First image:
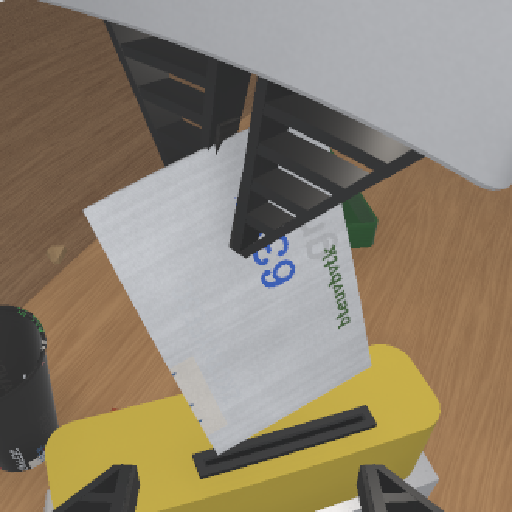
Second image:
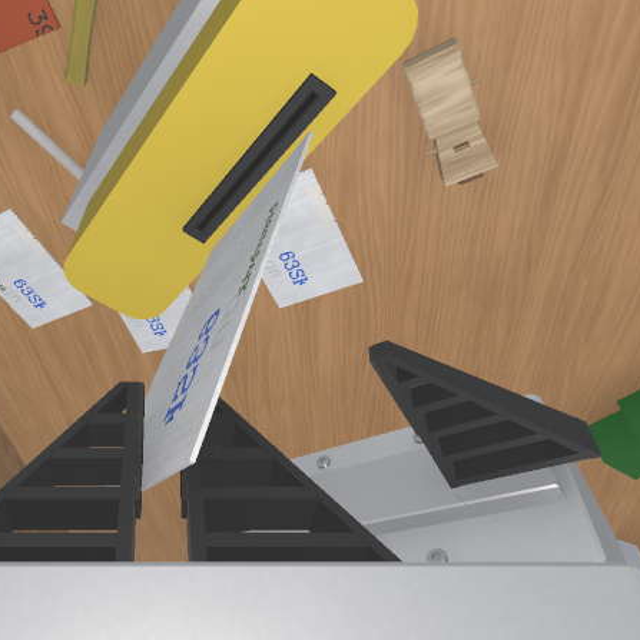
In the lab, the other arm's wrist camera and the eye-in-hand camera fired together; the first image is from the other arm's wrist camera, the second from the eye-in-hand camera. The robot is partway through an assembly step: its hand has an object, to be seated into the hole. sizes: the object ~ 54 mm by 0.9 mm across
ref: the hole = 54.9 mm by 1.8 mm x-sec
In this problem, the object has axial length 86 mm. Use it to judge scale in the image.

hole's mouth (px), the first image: (288, 439)
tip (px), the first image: (296, 409)
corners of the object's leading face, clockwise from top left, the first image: (221, 451), (366, 366), (367, 368), (222, 453)
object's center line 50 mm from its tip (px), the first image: (252, 282)
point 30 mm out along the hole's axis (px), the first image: (296, 380)
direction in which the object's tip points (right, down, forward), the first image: [0.27, 0.65, 0.71]
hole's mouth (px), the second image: (251, 169)
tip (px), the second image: (255, 199)
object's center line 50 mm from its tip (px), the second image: (195, 342)
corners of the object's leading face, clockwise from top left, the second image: (307, 133), (310, 135), (215, 249), (213, 248)
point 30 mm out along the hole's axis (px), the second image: (251, 228)
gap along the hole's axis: 17 mm
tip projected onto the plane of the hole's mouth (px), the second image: (255, 168)
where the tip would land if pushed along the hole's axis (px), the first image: (291, 440)
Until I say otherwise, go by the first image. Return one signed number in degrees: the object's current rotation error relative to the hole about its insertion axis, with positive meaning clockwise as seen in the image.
-7
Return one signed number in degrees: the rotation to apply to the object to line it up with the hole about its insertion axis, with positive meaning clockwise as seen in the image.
7
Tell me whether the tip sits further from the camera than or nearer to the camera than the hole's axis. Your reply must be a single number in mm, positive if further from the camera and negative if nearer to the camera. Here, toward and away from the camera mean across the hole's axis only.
0
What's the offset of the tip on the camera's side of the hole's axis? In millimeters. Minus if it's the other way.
0
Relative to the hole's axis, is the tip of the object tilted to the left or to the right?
right
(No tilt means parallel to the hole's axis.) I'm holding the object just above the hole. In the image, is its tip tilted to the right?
Yes
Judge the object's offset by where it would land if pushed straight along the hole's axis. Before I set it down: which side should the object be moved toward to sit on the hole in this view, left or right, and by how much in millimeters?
Left, 1 millimeter
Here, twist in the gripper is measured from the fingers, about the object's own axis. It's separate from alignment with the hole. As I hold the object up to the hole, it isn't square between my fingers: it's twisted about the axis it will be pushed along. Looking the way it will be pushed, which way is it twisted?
Clockwise
